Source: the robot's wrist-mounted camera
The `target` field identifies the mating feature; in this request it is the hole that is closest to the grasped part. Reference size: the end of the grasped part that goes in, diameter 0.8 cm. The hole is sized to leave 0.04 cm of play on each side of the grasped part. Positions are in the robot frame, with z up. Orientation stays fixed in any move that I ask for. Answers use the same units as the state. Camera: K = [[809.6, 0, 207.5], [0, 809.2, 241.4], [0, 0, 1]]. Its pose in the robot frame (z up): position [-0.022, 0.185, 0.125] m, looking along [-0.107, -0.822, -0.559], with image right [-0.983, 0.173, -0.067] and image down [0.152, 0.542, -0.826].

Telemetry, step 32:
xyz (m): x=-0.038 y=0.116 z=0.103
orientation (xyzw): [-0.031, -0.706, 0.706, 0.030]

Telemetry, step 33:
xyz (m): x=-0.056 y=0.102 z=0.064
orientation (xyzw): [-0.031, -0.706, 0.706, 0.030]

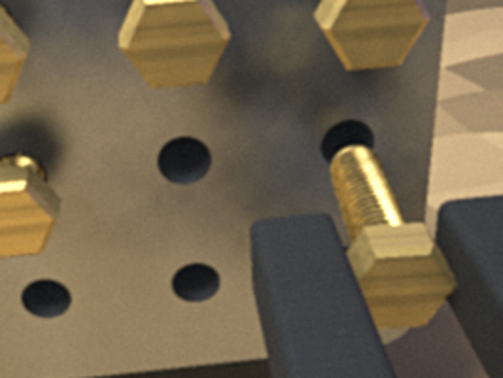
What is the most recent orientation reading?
[-0.031, -0.706, 0.706, 0.030]
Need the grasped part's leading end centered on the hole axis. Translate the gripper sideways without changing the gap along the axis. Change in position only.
x=0.000 y=0.000 z=0.001
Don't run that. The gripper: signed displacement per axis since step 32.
x=-0.018 y=-0.014 z=-0.039
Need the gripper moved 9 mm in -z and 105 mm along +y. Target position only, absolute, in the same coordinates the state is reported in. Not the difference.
x=-0.056 y=0.207 z=0.055
